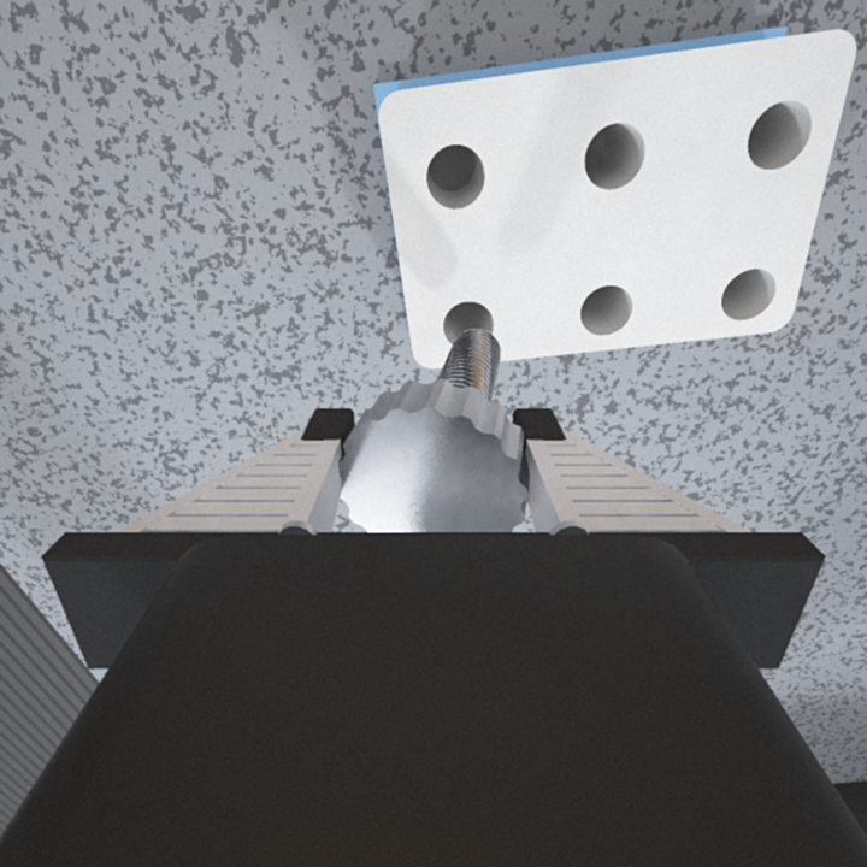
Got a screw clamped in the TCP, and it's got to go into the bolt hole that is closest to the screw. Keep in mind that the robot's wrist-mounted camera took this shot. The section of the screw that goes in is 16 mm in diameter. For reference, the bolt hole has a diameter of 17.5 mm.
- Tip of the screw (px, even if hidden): (476, 351)
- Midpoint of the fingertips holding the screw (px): (433, 428)
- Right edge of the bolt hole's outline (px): (493, 321)
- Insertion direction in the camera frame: [0.00, -0.52, 0.85]
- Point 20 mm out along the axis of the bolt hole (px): (472, 348)
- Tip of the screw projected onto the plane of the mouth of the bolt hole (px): (472, 329)
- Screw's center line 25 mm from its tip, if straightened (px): (482, 387)
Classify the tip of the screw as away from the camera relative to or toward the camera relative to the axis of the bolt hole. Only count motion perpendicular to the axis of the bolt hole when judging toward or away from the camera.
Away
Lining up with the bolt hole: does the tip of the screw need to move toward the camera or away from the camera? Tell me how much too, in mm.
1 mm toward
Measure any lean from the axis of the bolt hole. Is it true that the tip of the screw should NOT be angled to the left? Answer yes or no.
no
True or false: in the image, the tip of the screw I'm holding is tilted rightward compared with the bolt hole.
True
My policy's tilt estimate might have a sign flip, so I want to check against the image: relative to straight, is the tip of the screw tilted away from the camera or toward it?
The tip is tilted away from the camera.
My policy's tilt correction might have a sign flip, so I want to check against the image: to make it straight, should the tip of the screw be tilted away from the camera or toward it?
The tip should be tilted toward the camera.
